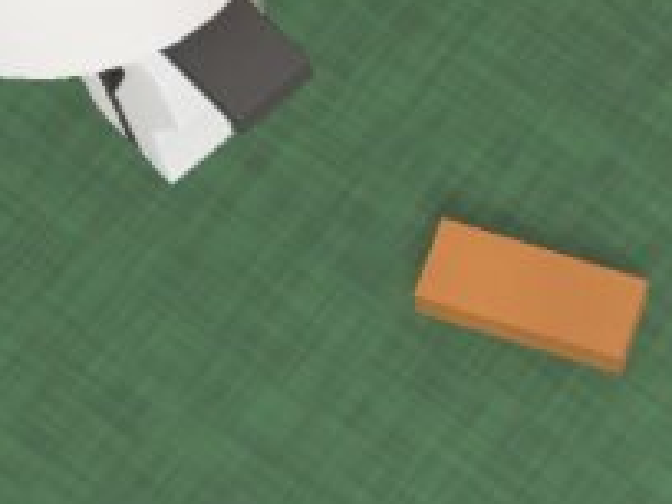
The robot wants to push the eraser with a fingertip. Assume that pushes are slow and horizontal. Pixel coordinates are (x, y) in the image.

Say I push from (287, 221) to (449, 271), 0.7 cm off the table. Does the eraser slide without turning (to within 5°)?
Yes.

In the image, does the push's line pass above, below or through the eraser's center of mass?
Through it

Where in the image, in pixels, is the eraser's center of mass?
(531, 296)

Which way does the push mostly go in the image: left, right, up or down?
right
